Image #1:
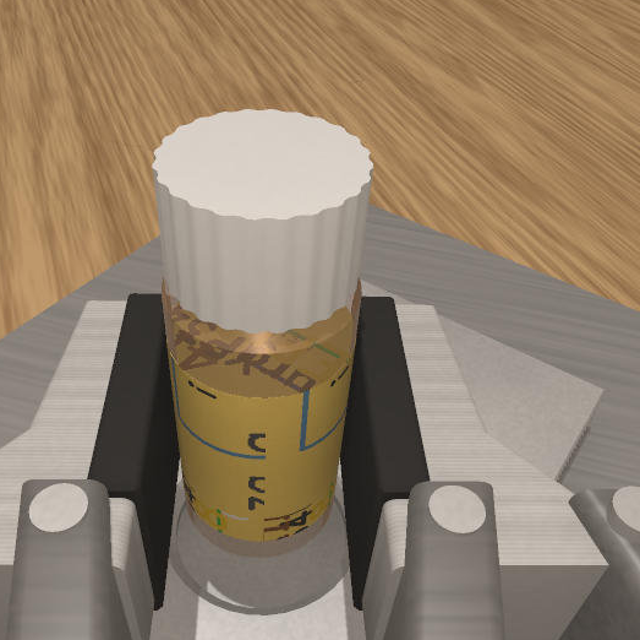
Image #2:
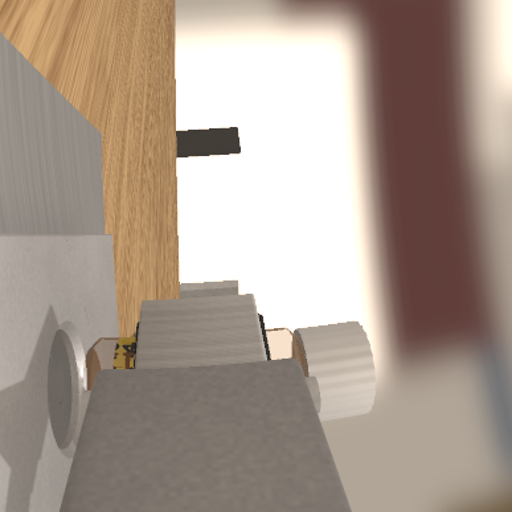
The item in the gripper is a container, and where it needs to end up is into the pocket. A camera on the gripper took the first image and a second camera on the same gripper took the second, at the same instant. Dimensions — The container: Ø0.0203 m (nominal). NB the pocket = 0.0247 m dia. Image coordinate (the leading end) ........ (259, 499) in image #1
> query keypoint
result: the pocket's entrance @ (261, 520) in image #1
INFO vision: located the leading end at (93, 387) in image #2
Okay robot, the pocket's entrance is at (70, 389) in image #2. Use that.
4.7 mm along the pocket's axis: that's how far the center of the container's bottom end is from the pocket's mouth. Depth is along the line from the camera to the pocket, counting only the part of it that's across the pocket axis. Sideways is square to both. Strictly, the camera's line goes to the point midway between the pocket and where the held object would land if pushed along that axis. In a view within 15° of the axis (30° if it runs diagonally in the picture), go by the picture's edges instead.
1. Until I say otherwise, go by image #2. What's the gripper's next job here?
It's lined up and straight, so guide it straight in.
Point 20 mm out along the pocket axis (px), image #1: (263, 431)
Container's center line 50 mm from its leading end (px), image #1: (263, 178)
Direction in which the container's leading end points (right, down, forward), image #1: [-0.03, 0.72, 0.70]
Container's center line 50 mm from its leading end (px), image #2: (350, 368)
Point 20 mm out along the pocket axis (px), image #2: (171, 389)
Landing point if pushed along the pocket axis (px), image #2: (70, 387)
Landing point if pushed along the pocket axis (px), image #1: (259, 518)
